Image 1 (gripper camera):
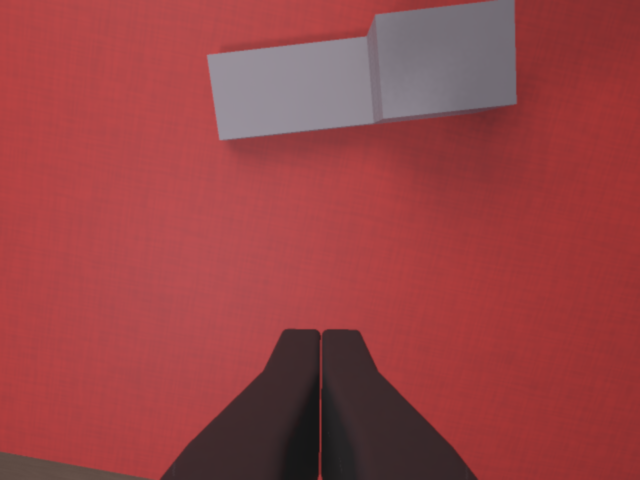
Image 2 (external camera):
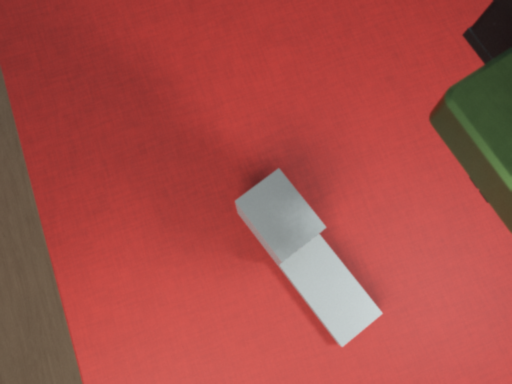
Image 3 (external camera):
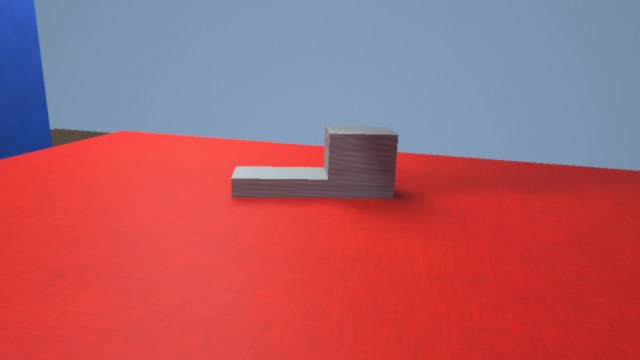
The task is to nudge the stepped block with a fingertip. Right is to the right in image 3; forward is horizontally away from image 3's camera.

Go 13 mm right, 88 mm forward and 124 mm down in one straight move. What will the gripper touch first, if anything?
Nothing
